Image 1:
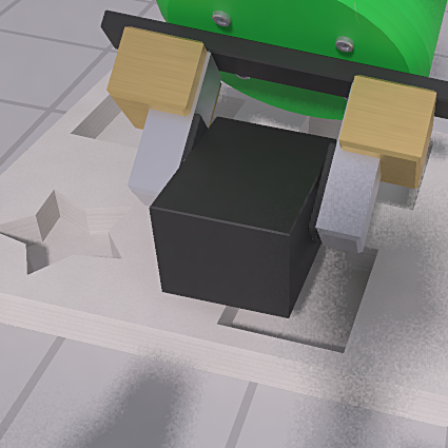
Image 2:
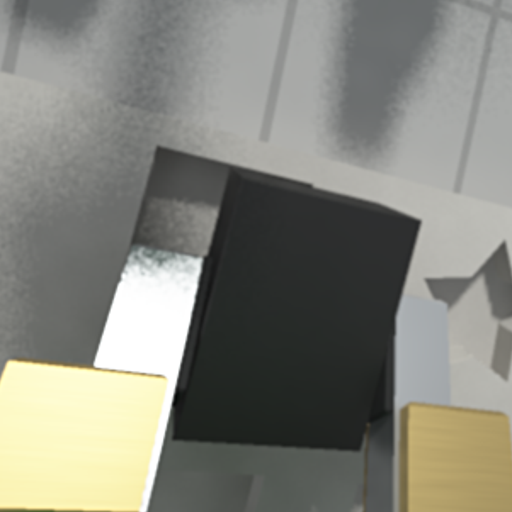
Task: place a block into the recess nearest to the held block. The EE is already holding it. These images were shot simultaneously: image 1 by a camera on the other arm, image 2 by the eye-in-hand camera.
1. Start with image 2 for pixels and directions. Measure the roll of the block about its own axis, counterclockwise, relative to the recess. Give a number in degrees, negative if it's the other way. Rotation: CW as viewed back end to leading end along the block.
0
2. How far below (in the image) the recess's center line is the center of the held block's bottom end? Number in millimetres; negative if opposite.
4.2
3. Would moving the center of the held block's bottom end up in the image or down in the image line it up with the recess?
up
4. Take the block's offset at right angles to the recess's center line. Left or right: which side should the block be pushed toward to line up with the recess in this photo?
left
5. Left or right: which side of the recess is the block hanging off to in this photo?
right
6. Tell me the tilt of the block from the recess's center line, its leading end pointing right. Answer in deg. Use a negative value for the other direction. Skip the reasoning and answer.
-1
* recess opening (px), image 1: (303, 284)
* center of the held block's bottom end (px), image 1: (253, 253)
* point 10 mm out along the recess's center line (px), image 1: (304, 257)
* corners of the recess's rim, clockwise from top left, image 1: (269, 224), (378, 249), (343, 353), (216, 324)
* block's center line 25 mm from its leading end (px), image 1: (250, 179)
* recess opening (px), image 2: (212, 265)
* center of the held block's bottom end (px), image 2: (281, 284)
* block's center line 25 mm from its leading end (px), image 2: (302, 318)
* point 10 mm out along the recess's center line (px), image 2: (213, 275)
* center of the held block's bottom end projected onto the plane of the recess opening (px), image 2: (277, 277)
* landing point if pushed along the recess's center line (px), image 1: (253, 272)
